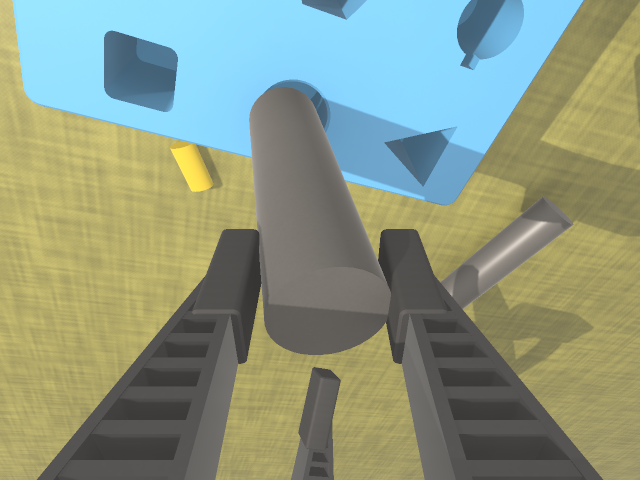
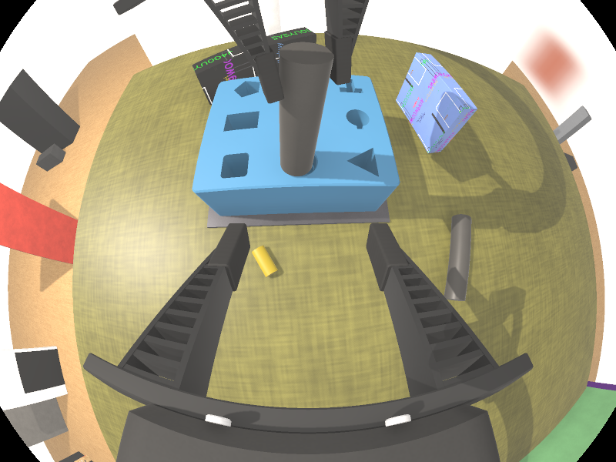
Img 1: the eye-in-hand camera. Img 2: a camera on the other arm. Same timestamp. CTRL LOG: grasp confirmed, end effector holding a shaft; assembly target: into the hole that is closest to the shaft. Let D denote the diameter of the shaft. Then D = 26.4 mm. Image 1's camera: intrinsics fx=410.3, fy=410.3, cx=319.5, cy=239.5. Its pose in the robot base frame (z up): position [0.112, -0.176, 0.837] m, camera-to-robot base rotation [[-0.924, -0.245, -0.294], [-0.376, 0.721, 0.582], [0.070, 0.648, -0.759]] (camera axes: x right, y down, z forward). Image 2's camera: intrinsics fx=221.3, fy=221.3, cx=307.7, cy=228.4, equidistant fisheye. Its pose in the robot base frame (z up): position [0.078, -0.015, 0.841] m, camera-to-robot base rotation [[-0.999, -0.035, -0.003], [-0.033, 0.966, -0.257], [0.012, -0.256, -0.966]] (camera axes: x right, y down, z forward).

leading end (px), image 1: (283, 121)
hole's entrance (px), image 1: (293, 117)
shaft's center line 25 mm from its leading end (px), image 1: (290, 151)
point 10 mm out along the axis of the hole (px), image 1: (294, 128)
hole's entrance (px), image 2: (300, 161)
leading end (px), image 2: (296, 162)
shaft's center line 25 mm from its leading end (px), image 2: (298, 143)
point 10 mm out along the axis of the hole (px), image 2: (300, 154)
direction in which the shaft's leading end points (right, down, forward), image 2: [-0.09, 0.31, 0.95]
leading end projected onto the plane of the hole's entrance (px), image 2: (296, 163)
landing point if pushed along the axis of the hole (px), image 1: (283, 120)
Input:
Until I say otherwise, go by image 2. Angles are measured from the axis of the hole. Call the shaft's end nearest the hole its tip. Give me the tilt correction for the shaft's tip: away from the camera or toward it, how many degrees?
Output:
Away from the camera, 3°
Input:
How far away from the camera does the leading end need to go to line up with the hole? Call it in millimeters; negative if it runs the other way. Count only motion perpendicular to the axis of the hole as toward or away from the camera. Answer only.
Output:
2
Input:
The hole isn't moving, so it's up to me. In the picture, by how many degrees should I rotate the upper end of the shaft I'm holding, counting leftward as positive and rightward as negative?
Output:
5°
